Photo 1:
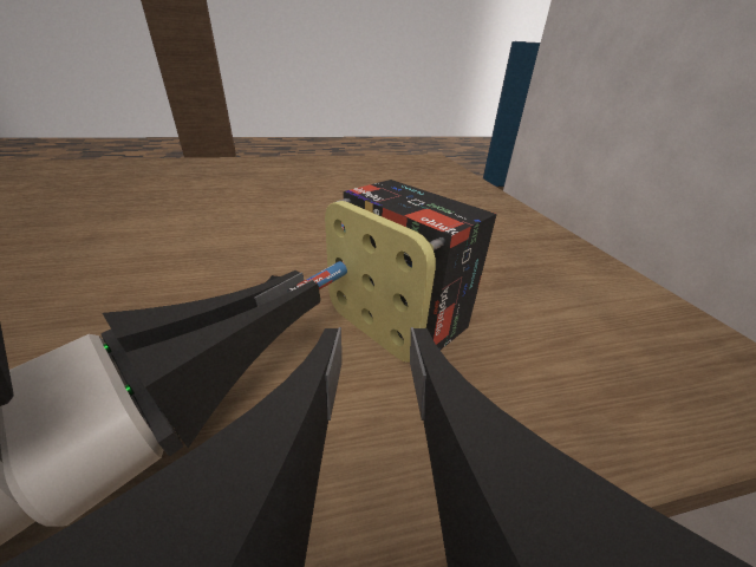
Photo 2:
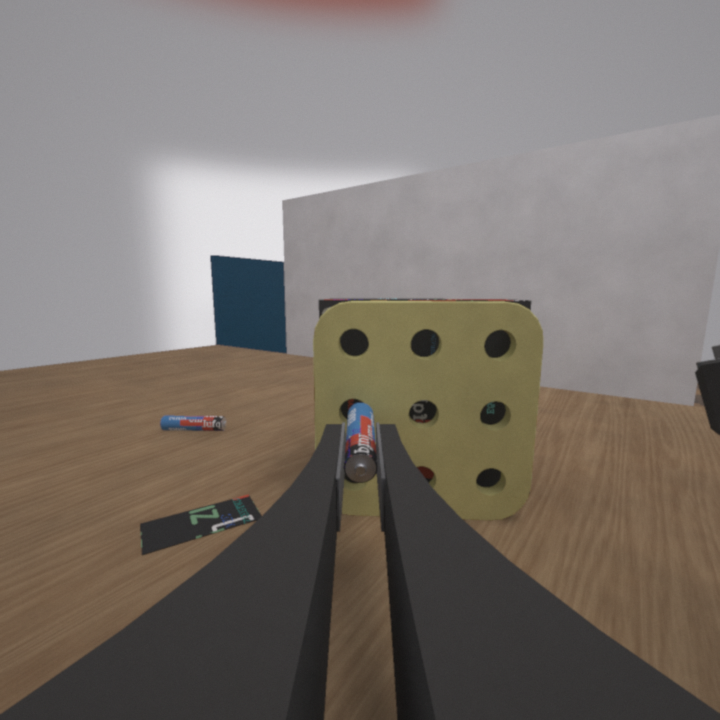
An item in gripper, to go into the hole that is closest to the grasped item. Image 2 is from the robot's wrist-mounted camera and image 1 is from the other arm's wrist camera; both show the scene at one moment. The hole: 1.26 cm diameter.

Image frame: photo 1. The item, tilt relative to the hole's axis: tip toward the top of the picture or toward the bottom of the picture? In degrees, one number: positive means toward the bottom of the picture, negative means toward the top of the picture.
-5.2
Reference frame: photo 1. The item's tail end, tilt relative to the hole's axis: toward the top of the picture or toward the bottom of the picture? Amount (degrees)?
Down, 5.2°
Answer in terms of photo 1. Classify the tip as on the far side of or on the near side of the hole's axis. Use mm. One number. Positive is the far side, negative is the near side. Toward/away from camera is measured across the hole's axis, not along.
-2
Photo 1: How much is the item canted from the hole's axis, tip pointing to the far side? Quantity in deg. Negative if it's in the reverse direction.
0.3
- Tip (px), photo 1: (342, 267)
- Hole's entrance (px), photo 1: (340, 265)
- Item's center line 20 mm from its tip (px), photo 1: (320, 280)
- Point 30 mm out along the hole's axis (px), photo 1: (305, 280)
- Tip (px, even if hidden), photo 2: (360, 414)
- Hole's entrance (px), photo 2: (353, 412)
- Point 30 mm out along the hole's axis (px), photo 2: (346, 439)
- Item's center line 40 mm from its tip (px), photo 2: (360, 461)
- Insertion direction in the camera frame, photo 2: [0.06, -0.18, 0.98]
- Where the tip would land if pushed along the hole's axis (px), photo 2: (360, 413)
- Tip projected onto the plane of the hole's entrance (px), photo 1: (343, 267)
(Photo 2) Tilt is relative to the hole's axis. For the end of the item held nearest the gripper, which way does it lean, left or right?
right
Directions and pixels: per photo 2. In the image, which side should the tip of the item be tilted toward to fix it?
Right
